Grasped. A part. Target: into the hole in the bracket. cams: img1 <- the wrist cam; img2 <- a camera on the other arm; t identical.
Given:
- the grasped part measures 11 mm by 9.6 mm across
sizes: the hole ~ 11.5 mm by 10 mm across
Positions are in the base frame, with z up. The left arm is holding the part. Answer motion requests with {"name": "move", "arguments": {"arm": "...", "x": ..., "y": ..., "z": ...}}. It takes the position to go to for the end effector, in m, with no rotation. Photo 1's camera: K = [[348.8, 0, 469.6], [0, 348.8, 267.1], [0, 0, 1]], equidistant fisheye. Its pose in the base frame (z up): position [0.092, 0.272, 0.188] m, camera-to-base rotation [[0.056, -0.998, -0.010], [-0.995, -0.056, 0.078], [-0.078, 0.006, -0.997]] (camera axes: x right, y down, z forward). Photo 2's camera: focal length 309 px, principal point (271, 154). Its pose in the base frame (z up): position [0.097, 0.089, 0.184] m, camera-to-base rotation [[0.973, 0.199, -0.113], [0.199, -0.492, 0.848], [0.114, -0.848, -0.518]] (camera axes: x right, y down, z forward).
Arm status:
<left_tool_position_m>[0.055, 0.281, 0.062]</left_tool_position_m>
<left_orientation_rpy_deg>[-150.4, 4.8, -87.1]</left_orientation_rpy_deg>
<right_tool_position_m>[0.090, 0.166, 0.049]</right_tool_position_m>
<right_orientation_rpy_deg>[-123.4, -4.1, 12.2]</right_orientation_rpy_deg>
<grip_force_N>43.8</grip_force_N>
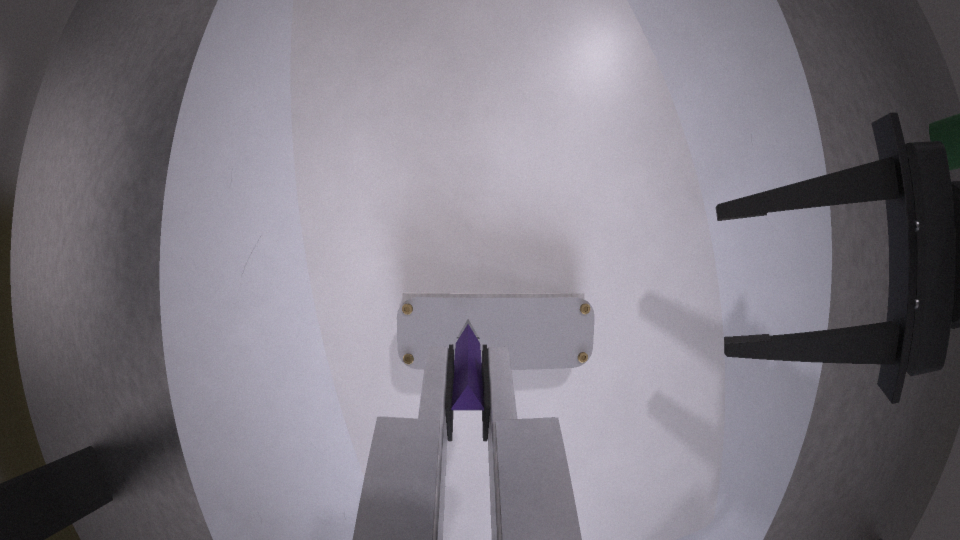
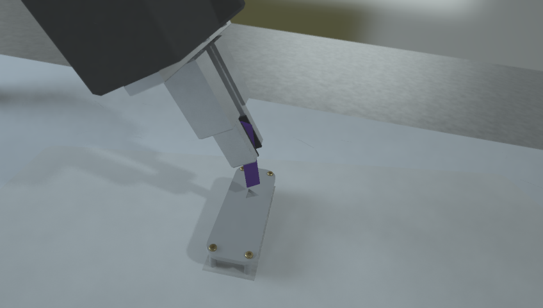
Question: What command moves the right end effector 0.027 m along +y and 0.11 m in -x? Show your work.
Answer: Now at [0.090, 0.166, 0.049]
Move by [-0.110, 0.027, 0.000]
x: 0.090 - 0.110 = -0.020
y: 0.166 + 0.027 = 0.193
z: 0.049 + 0.000 = 0.049
Final answer: {"name": "move", "arguments": {"arm": "right", "x": -0.020, "y": 0.193, "z": 0.049}}
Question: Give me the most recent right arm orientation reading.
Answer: [-123.4, -4.1, 12.2]
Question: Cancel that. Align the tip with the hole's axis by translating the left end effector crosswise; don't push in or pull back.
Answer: {"name": "move", "arguments": {"arm": "left", "x": 0.055, "y": 0.281, "z": 0.062}}
